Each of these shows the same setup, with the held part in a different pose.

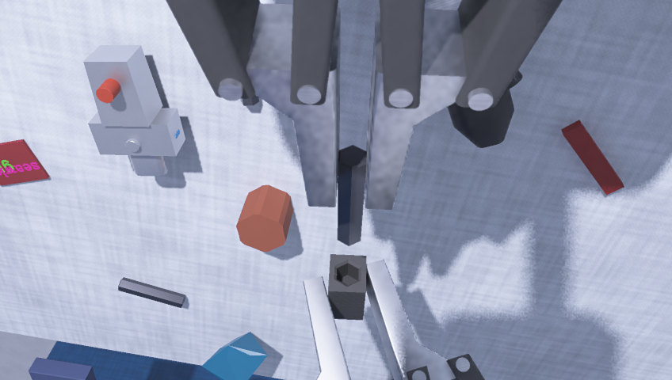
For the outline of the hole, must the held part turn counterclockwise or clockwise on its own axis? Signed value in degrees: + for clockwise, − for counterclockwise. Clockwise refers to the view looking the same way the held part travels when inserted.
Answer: 0
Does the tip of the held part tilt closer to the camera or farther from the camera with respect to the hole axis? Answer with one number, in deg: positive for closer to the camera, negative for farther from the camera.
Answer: 0
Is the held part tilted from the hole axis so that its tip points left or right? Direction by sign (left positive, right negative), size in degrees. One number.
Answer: 0
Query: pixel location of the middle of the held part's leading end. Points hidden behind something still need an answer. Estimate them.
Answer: (349, 235)
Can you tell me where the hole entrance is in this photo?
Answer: (347, 272)

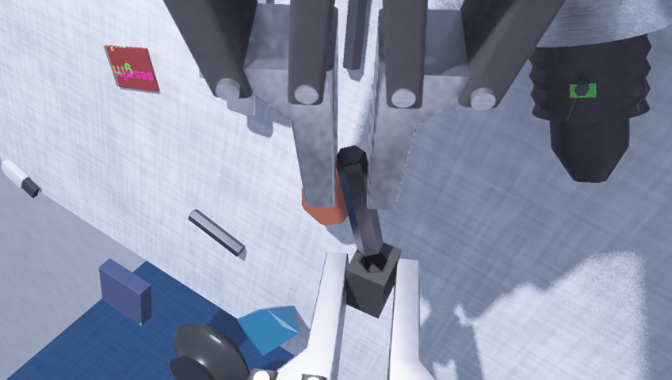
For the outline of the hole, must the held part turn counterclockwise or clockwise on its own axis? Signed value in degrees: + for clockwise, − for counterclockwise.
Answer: 4
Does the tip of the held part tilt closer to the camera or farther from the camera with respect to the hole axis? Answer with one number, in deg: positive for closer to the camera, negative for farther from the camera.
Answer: 4
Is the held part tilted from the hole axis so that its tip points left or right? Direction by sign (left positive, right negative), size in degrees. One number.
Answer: -12
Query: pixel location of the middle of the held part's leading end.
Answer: (370, 246)
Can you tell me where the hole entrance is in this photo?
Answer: (374, 259)

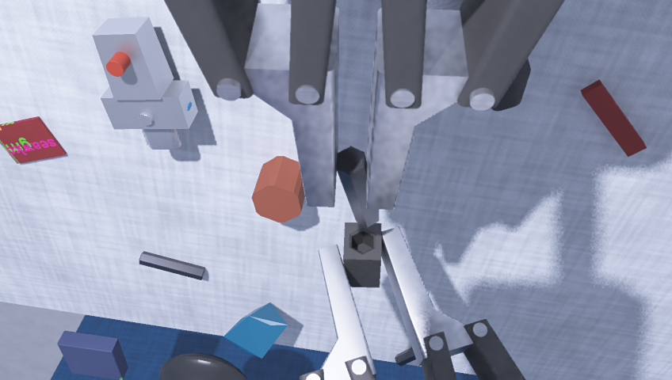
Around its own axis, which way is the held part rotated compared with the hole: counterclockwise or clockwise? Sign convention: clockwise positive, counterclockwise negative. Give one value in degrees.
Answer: 0
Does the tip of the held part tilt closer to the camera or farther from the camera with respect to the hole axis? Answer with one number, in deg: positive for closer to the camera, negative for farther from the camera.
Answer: -9
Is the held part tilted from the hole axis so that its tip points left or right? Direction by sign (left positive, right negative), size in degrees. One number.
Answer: -7
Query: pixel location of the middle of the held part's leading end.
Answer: (367, 215)
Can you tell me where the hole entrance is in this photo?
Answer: (362, 240)

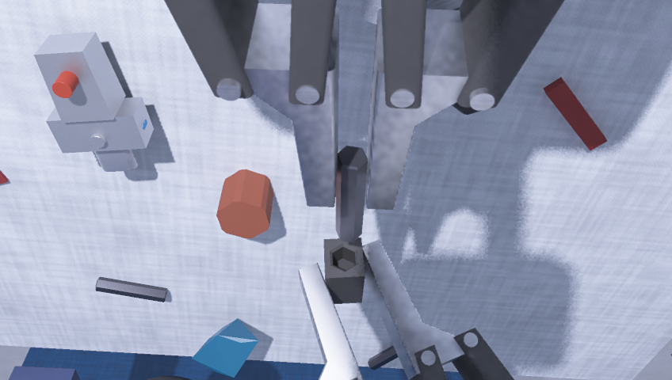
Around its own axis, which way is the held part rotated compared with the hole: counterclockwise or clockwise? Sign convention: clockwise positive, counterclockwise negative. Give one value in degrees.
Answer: -15
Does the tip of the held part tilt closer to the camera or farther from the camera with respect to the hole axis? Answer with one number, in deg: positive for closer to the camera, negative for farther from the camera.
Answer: 1
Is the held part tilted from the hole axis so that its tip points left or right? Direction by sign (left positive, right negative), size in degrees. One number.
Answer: 0
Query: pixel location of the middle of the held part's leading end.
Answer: (348, 232)
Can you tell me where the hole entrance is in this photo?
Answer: (343, 257)

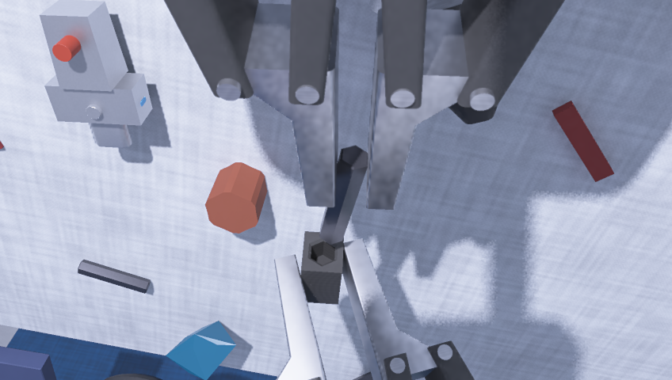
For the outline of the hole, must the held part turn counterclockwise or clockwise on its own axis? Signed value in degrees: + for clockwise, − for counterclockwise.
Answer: -2
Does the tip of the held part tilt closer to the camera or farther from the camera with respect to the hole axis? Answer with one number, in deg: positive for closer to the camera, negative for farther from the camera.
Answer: 0
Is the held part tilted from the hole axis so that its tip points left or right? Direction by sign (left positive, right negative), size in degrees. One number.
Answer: 6
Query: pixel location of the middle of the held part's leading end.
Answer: (331, 234)
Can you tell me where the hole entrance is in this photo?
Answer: (323, 251)

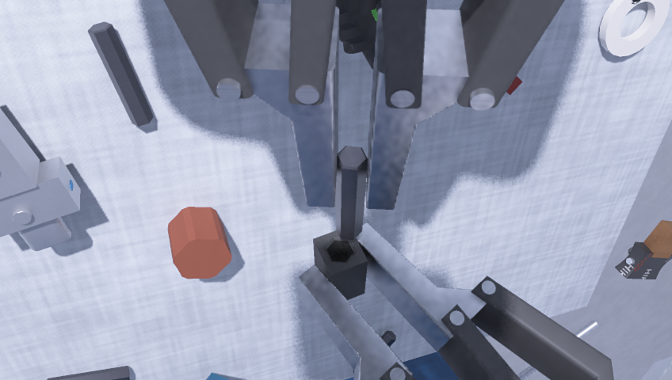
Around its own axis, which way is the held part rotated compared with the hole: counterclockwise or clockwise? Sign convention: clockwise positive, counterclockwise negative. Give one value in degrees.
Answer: 3
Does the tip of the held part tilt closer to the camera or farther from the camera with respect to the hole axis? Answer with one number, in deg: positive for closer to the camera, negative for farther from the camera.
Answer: -3
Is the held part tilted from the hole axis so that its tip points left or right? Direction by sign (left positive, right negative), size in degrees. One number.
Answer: 0
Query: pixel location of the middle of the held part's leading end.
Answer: (348, 229)
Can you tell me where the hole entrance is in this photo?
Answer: (340, 249)

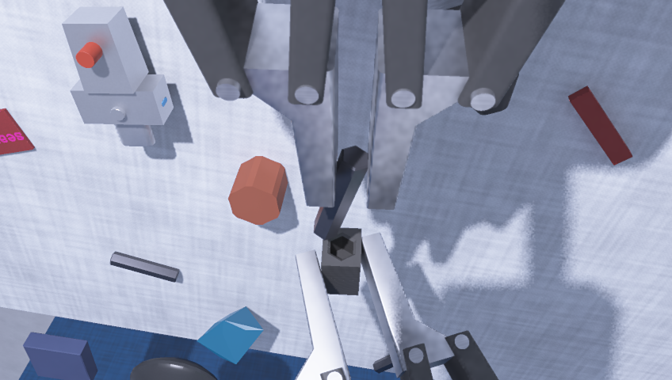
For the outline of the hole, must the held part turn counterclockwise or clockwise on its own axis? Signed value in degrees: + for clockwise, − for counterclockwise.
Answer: 0
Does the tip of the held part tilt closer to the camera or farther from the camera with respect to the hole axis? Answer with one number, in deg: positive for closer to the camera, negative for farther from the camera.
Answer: 0
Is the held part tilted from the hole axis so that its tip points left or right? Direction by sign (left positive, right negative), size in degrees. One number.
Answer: 13
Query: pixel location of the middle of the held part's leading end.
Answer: (324, 229)
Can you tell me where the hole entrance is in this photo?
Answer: (341, 246)
